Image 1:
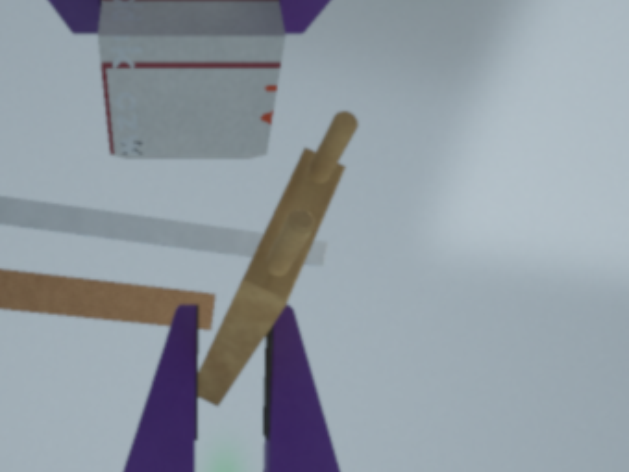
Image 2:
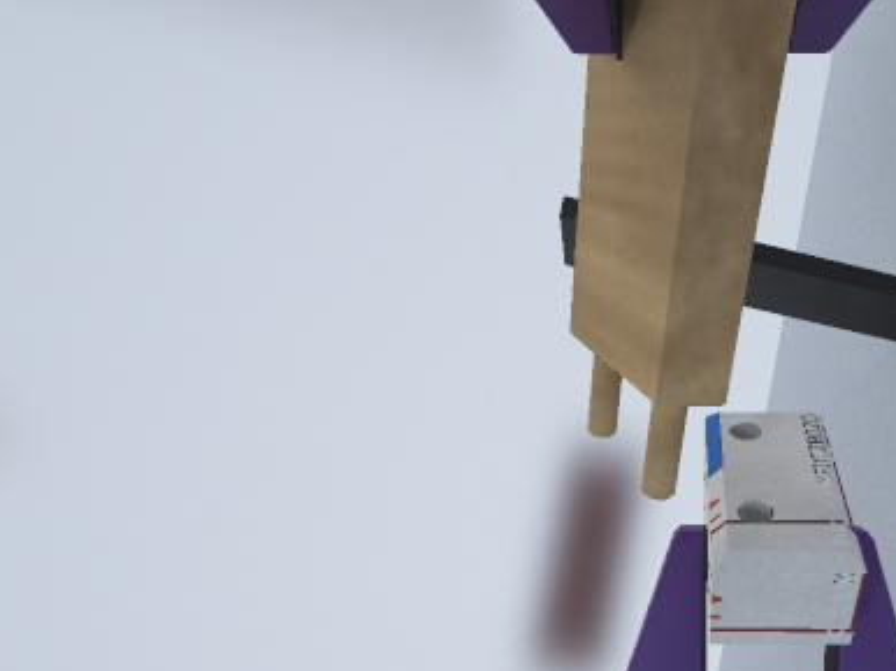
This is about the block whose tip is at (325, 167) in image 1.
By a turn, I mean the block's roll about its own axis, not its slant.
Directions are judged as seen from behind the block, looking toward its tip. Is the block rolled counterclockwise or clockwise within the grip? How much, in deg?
counterclockwise, 24 degrees
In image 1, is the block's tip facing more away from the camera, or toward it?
toward
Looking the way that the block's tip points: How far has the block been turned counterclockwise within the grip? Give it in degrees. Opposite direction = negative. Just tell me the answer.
24
